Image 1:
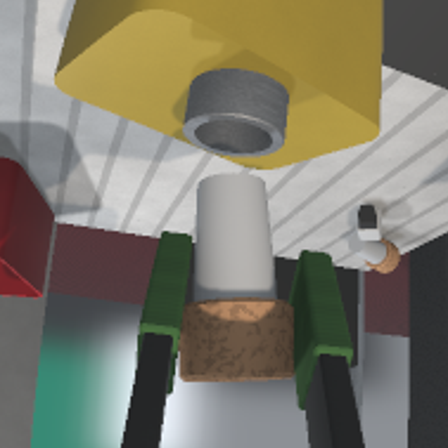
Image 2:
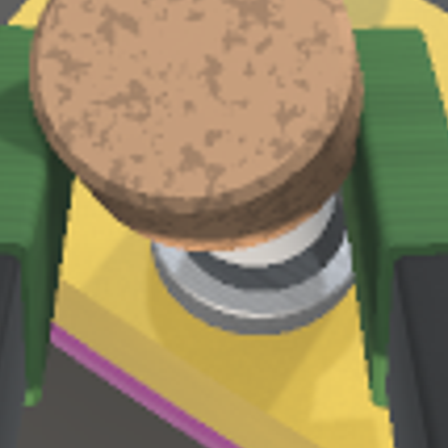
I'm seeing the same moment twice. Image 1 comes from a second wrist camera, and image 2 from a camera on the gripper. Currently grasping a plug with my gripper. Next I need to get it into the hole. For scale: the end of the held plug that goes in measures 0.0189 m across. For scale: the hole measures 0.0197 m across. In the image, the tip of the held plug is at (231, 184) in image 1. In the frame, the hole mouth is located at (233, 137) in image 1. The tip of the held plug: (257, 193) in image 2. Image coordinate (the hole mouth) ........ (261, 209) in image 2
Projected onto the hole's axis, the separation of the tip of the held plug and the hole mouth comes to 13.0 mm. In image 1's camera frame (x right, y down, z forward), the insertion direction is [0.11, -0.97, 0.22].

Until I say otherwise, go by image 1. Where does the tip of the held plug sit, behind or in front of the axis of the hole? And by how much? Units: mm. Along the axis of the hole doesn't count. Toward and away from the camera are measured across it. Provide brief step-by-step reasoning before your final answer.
Image 1: leading end at (231, 184), hole at (233, 137)
Image 2: leading end at (257, 193), hole at (261, 209)
Let g be the gap along the axis, d the offset away from image 1's camera, and s the offset to the right in image 1
s ≈ 1.0 mm
In image 1 it looks 11.3 mm out along the axis: 0.91 g + 0.41 d = 11.3
In image 2 it looks 1.8 mm out along the axis: 0.25 g + 0.95 d - 0.17 s = 1.8
Solving: g = 13.0 mm, d = -1.4 mm
Answer: in front, 1.4 mm
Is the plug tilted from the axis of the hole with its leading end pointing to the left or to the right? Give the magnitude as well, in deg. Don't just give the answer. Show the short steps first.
Leading end at (231, 184)
30 mm back along its center line: (235, 307)
If it were straight, that would be at (216, 306)
The difference has a component of 19.2 px to the right
At about 4.36 px/mm, that's 19.2 / 4.36 = 4.4 mm
Its tail end leans asin(4.4 / 30) = 8° that way, so its leading end points to the left
Answer: left, 8°
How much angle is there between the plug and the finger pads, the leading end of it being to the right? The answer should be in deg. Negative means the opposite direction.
-8
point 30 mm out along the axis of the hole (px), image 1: (218, 253)
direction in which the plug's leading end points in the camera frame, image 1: [-0.04, -0.98, 0.21]
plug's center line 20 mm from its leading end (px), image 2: (231, 143)
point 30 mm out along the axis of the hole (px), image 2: (271, 135)
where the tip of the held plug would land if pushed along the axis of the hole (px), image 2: (253, 221)
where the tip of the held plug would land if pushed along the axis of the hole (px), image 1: (237, 136)
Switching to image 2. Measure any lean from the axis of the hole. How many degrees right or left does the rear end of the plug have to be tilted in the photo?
8° right.
